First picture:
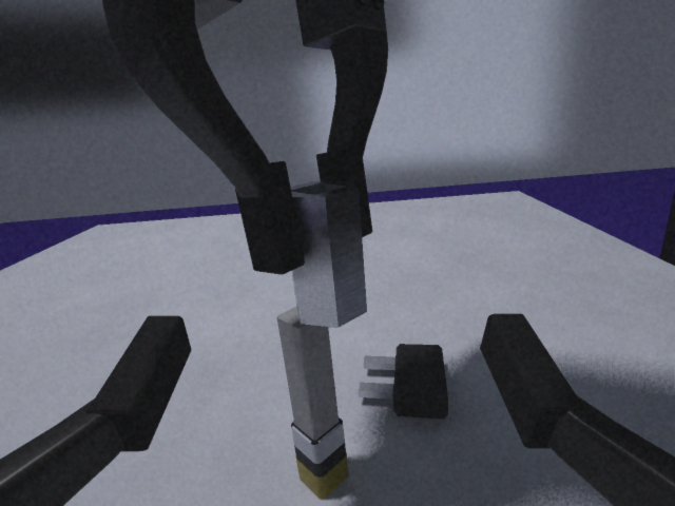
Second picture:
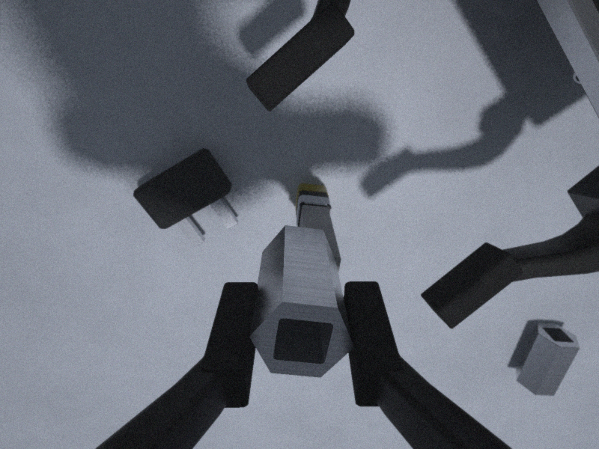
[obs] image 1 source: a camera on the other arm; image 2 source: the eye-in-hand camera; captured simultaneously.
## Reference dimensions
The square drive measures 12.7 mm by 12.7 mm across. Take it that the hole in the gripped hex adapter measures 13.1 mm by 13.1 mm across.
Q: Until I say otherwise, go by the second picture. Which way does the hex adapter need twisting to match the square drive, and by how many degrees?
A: Counterclockwise, 2.1°

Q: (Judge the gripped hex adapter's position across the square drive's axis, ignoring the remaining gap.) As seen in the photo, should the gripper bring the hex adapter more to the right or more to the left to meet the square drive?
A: It should bring it more to the right.

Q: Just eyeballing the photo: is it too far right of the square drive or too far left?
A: It's too far left.

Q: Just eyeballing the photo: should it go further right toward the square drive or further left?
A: It should go further right.

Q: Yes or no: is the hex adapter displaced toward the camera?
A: Yes
